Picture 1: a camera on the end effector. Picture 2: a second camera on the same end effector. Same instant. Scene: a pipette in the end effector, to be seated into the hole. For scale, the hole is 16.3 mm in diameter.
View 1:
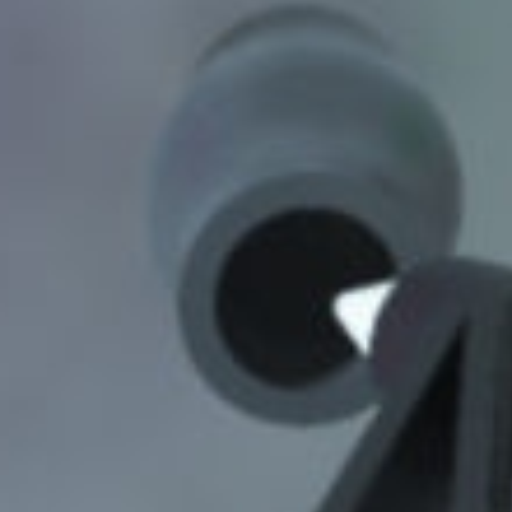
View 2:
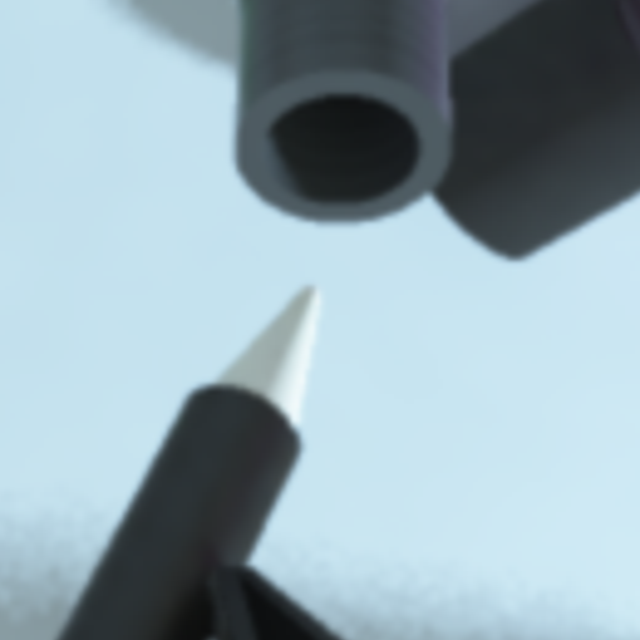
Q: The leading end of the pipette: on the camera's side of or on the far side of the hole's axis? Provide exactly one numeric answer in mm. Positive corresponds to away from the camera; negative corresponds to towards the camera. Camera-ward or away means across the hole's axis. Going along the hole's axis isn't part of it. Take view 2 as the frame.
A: 2.9
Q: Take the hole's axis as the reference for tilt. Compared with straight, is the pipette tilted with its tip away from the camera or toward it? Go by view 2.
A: It's tilted with its tip toward the camera.
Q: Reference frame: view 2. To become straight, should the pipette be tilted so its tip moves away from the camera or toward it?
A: It should be tilted so its tip moves away from the camera.
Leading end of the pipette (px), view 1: [347, 306]
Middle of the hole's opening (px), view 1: [309, 299]
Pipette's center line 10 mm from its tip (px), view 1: [402, 326]
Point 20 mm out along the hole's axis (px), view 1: [311, 357]
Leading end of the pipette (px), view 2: [311, 290]
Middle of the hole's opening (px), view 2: [341, 151]
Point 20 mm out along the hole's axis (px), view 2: [341, 297]
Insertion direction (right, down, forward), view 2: [0.10, -0.78, 0.62]
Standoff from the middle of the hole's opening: 16.7 mm
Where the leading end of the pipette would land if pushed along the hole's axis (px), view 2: [313, 171]
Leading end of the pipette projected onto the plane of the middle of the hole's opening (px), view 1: [341, 264]
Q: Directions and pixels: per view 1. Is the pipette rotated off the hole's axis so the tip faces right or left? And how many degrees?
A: 21° left
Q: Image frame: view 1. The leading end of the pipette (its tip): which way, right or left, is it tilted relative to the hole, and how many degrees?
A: Left, 21°
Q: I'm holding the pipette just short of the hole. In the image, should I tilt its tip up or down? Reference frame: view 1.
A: Up
